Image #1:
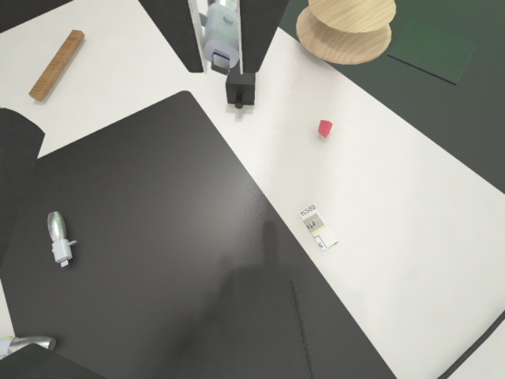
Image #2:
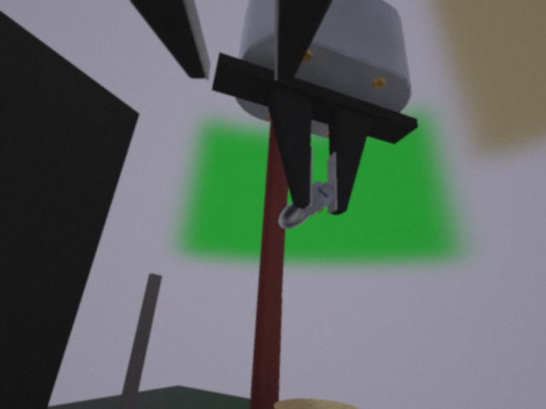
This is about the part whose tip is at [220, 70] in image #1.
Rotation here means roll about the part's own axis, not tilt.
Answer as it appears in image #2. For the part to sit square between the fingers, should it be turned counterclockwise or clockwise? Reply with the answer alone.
counterclockwise

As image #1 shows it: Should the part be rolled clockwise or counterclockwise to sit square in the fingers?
counterclockwise

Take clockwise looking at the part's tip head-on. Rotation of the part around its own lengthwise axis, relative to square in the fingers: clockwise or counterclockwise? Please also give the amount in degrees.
clockwise, 29°

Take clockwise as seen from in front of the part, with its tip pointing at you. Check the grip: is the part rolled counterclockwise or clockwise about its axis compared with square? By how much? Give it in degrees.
clockwise, 29°
